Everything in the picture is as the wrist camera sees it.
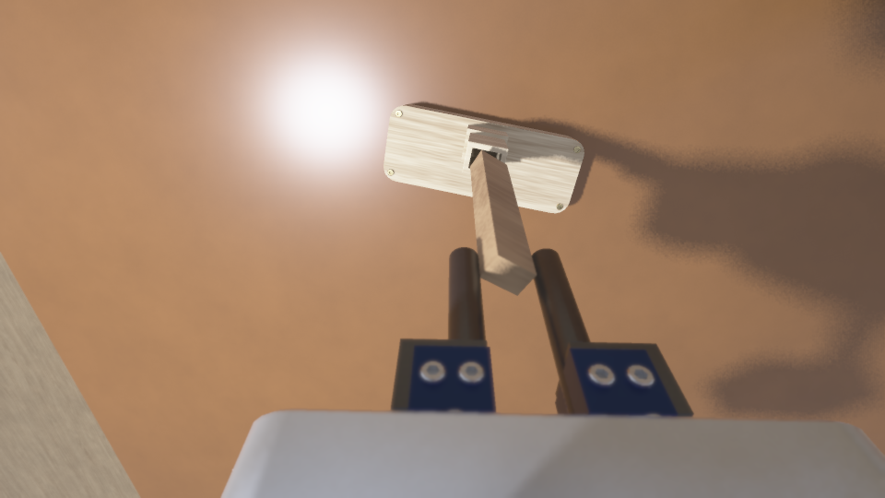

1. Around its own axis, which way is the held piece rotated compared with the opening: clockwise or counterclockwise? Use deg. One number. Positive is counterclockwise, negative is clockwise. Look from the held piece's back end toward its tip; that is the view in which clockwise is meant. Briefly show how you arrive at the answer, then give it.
Across its tip, its midline runs from (475, 158) to (500, 173)
Matched to the opening, that would run from (473, 163) to (503, 168)
So it's rolled about 21° clockwise
Answer: -21
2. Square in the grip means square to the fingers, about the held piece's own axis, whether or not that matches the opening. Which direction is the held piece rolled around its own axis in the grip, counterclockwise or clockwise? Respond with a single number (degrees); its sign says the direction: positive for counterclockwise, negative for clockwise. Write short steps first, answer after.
Across its tip, its midline runs from (475, 158) to (500, 173)
Square in the fingers, that would run from (473, 165) to (503, 166)
So it's rolled about 30° clockwise
Answer: -30
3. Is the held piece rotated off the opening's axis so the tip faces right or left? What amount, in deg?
4° left
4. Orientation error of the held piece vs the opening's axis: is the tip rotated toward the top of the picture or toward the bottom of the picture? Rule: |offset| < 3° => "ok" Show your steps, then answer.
Tip at (488, 165)
50 mm back along its center line: (497, 219)
If it were straight, that would be at (491, 190)
The difference has a component of 29.6 px toward the bottom of the picture
At about 2.61 px/mm, that's 29.6 / 2.61 = 11.3 mm
Its back end leans asin(11.3 / 50) = 13° that way, so its tip points toward the top of the picture
Answer: up
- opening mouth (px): (484, 161)
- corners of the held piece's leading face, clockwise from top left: (481, 149), (507, 164), (495, 181), (470, 166)
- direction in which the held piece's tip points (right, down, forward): [0.02, -0.57, 0.82]
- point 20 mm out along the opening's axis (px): (485, 168)
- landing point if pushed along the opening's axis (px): (488, 163)
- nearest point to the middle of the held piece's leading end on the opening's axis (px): (485, 163)
